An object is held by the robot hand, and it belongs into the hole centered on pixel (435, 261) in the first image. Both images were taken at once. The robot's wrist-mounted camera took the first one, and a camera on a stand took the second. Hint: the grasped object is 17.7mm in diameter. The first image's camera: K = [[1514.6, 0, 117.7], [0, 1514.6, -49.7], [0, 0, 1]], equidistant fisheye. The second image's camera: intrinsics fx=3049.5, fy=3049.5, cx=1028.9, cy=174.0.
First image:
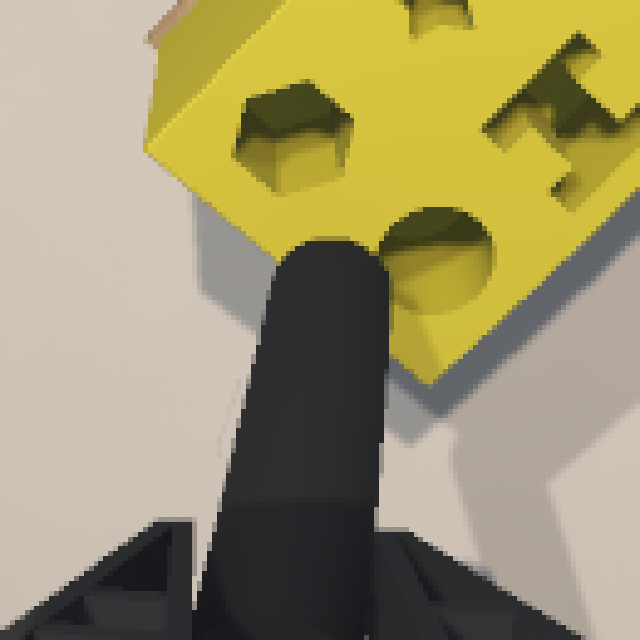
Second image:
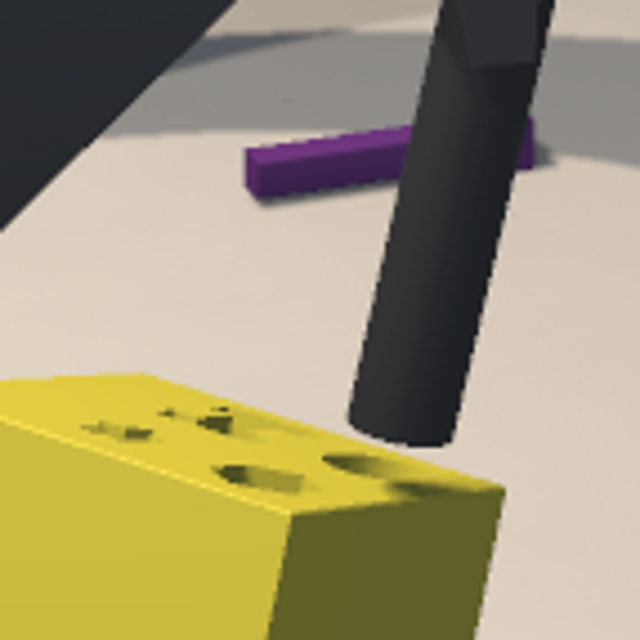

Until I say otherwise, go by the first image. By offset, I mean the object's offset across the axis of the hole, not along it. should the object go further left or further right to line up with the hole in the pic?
further right
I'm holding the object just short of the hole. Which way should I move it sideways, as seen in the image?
Right.
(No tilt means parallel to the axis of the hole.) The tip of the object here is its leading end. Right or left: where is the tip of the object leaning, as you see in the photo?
right
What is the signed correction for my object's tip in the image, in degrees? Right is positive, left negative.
-7°
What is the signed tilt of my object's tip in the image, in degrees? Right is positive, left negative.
7°
